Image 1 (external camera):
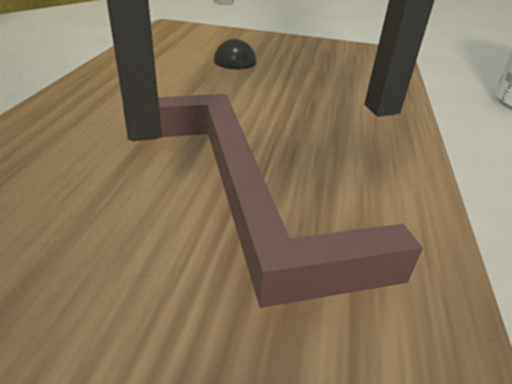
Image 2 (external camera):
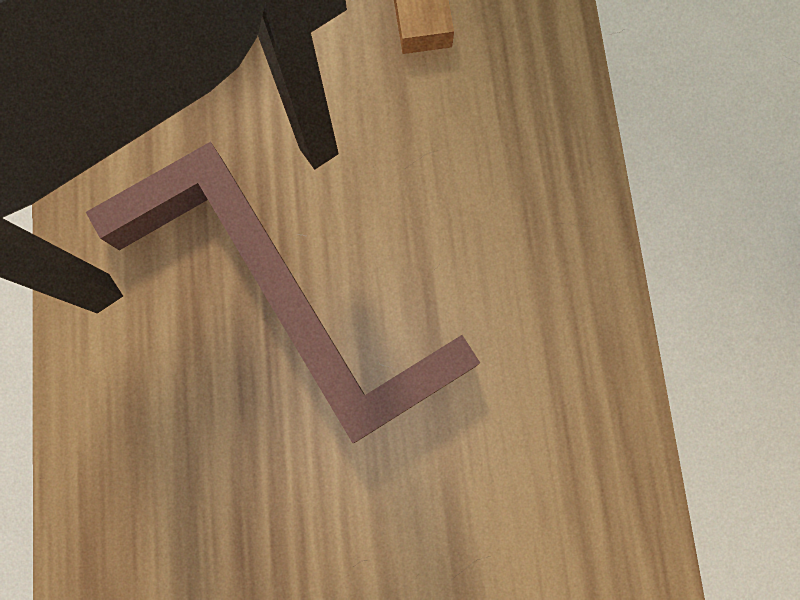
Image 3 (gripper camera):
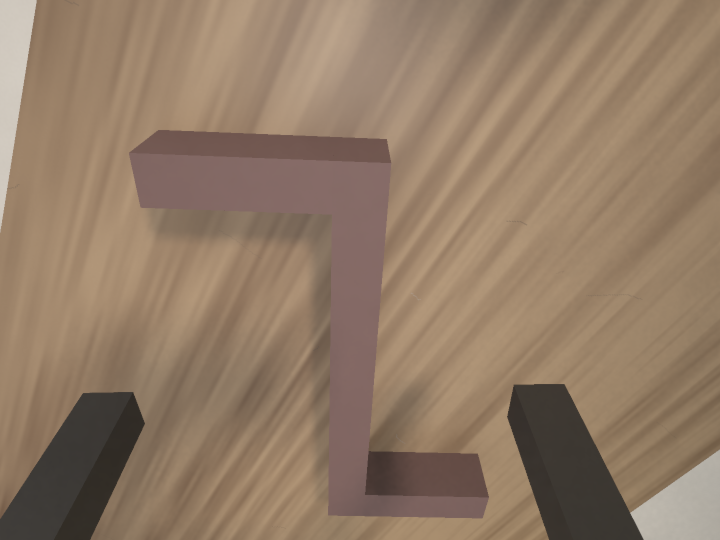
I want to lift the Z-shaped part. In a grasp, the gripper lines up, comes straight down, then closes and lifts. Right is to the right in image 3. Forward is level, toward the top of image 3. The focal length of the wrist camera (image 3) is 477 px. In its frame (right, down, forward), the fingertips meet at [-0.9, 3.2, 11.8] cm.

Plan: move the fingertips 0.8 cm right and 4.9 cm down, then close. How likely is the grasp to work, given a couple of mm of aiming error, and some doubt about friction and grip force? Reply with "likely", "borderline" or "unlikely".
likely

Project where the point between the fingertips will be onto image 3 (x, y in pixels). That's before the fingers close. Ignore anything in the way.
[355, 289]

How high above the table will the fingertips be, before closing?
0.5 cm

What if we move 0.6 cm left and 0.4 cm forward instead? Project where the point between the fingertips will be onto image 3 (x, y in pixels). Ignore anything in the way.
[300, 386]

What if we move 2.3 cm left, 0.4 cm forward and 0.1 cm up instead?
[231, 392]

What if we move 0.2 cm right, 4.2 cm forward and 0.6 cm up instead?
[327, 267]

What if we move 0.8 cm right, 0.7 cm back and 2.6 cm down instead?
[357, 349]
